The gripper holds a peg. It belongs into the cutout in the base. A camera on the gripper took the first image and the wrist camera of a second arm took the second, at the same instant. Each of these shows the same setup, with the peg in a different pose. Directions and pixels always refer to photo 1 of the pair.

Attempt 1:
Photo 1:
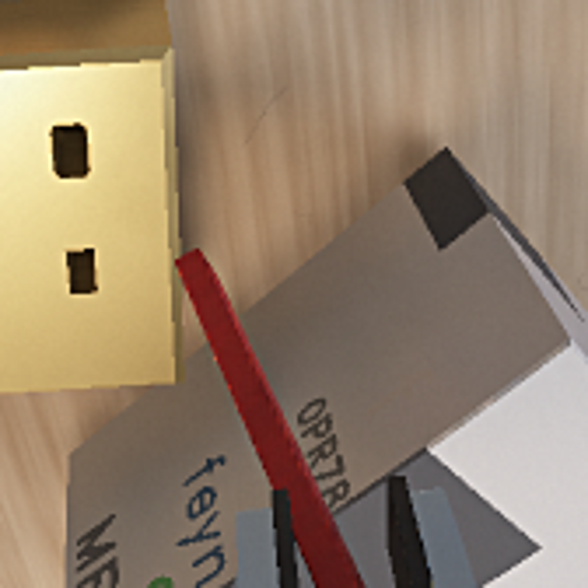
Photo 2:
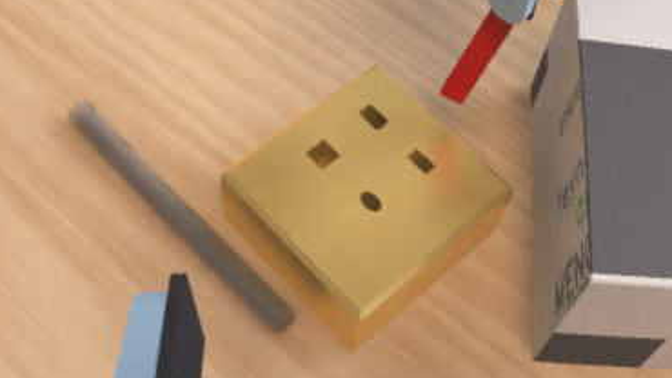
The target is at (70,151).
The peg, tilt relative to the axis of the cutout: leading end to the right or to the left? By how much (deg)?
left, 12°
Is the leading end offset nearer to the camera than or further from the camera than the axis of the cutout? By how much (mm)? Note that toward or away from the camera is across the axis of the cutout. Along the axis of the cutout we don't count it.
further, 13.3 mm
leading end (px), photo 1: (196,269)
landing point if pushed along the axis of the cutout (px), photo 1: (191,229)

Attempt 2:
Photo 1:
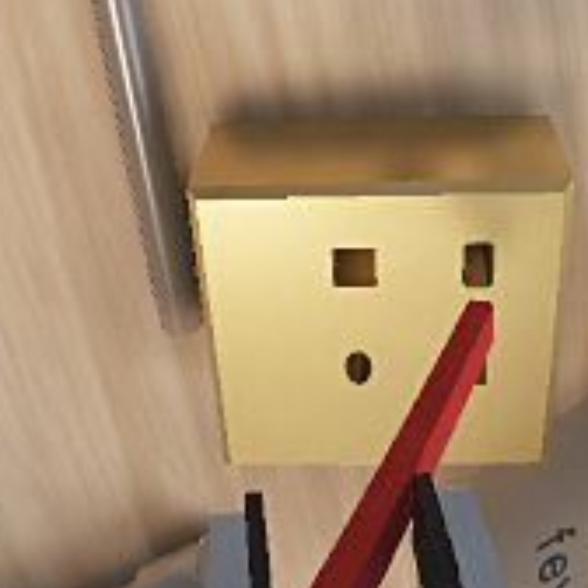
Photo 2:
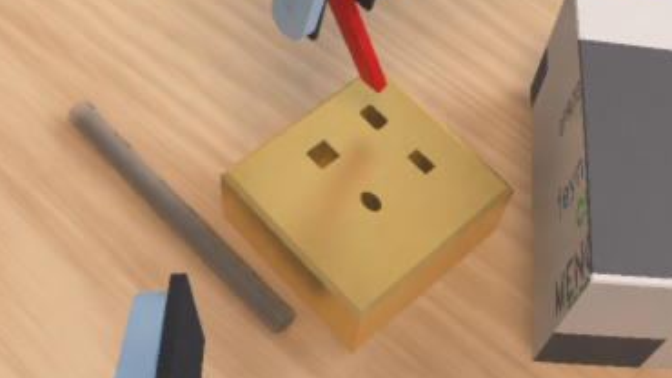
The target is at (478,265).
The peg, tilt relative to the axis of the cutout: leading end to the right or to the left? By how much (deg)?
right, 15°
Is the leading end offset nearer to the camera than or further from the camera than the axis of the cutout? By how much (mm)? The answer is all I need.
nearer, 1.1 mm
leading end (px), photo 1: (480,322)
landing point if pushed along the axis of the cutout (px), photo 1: (471,260)

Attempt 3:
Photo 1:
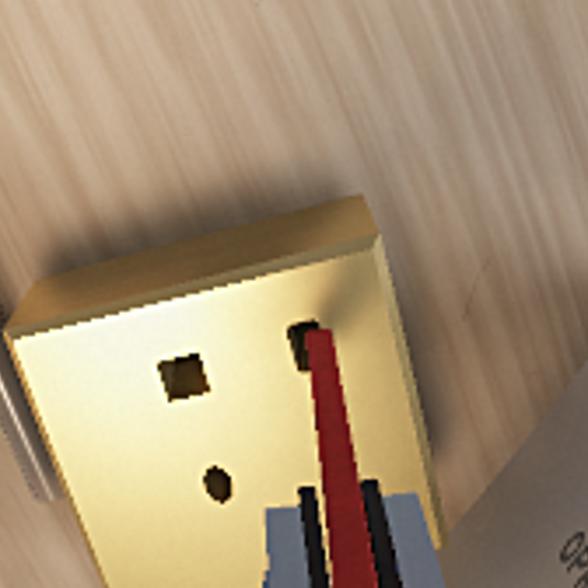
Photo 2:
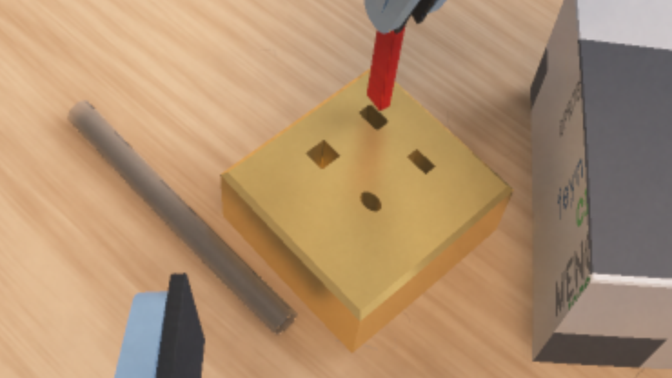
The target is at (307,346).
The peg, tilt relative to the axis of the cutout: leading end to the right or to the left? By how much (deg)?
0°
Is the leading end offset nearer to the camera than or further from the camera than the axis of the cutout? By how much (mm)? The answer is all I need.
nearer, 1.2 mm
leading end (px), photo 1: (320,352)
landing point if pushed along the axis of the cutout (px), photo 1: (318,338)

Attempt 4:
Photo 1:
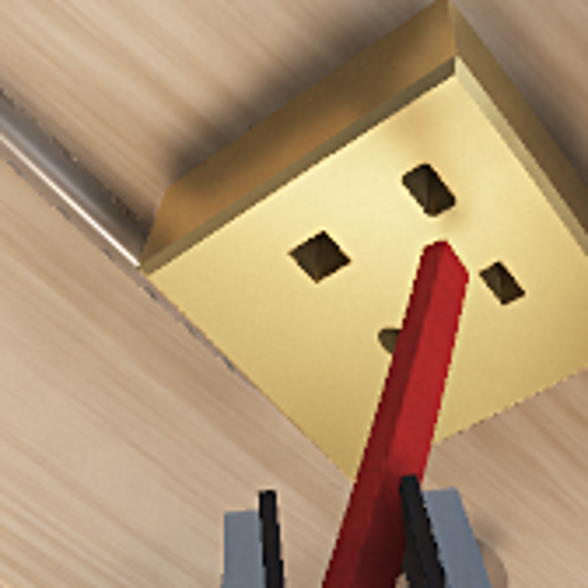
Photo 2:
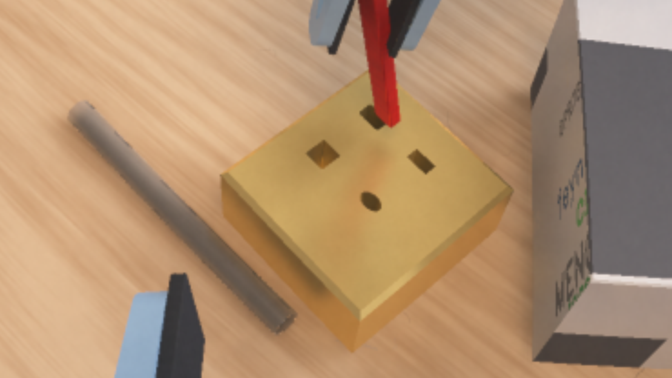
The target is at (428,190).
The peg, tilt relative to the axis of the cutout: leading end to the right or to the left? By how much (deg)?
right, 11°
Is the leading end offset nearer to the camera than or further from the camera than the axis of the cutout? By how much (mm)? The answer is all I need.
further, 6.1 mm
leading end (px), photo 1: (446,260)
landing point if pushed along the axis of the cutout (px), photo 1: (444,225)
